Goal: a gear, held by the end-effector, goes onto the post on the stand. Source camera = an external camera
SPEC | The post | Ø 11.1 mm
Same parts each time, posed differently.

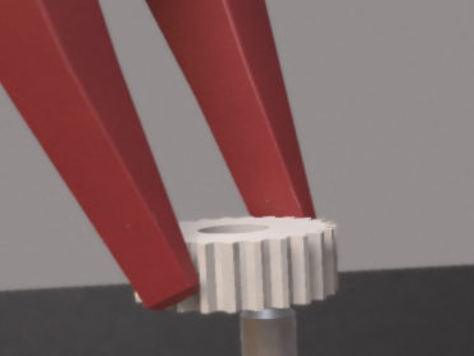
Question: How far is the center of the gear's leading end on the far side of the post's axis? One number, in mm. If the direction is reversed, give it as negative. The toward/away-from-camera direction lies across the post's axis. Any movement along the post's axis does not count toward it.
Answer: -8
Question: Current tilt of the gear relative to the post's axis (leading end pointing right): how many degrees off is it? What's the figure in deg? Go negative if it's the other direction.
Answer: 0
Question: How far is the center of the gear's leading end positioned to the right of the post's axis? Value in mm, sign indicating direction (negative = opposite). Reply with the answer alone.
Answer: -6
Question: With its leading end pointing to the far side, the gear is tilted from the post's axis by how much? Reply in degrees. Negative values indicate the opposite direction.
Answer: 0
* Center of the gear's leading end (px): (236, 291)
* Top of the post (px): (267, 305)
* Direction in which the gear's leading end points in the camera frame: [0.05, 0.99, 0.14]

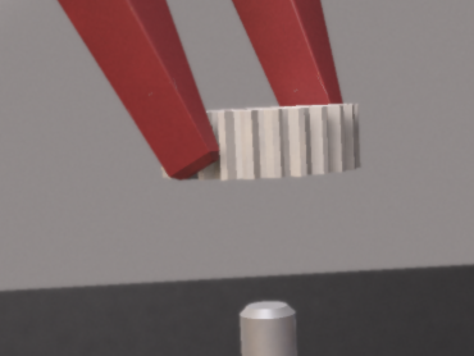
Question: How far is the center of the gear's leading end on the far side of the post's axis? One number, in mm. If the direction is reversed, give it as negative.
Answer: 0
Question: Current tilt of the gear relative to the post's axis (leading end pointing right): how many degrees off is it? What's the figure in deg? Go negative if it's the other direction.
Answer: 0
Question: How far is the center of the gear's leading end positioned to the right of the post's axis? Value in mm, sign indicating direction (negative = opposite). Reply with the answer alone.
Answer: 0
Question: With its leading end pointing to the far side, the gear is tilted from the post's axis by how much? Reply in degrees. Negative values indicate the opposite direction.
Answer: 0
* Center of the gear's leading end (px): (261, 171)
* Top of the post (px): (267, 305)
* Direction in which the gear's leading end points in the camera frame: [0.05, 0.99, 0.14]

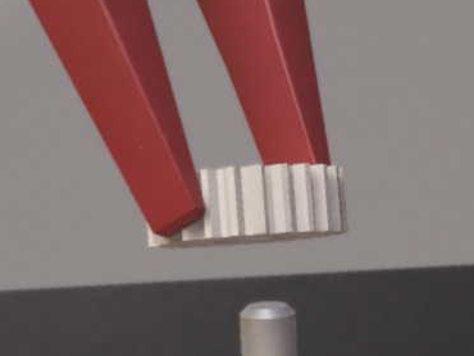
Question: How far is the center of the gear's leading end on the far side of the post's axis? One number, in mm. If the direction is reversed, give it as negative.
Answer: -4
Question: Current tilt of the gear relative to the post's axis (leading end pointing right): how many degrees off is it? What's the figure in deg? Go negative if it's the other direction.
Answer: 2
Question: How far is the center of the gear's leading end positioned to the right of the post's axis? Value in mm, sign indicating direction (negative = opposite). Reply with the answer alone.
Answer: -3
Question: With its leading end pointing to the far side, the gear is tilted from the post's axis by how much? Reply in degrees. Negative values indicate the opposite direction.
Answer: -11
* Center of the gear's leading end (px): (248, 240)
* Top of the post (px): (267, 305)
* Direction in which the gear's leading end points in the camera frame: [0.07, 1.00, -0.05]

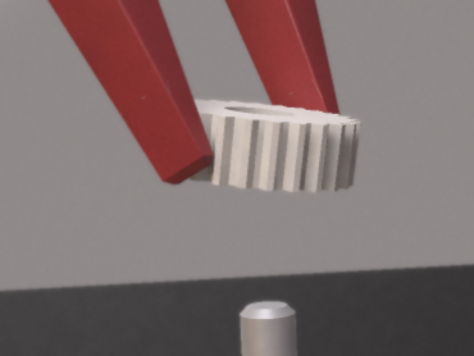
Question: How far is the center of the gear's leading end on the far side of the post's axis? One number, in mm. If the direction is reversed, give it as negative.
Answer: -2
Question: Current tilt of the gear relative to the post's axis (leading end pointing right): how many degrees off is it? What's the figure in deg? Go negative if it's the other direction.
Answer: -8
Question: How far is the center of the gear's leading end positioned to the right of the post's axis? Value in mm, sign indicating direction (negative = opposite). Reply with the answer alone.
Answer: -2
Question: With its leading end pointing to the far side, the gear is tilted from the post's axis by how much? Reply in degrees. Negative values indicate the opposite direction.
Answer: 4
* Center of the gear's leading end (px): (253, 173)
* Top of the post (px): (267, 305)
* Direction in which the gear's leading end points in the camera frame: [-0.09, 0.97, 0.21]

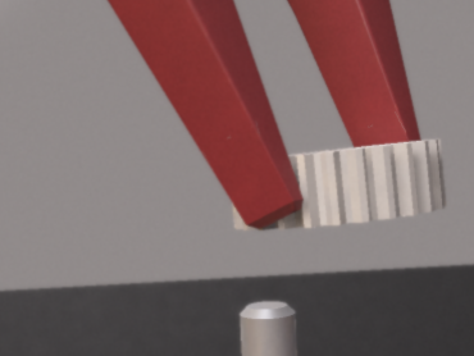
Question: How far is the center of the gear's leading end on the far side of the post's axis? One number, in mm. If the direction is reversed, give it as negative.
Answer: -13
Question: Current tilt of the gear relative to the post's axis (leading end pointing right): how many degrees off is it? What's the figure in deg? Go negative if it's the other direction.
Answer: 4
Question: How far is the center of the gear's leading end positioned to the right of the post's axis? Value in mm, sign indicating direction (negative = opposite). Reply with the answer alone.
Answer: 14
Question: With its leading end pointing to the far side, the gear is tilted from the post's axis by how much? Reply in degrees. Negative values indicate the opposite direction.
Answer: -3
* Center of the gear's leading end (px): (339, 216)
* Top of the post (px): (267, 305)
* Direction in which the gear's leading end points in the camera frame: [0.11, 0.99, 0.08]
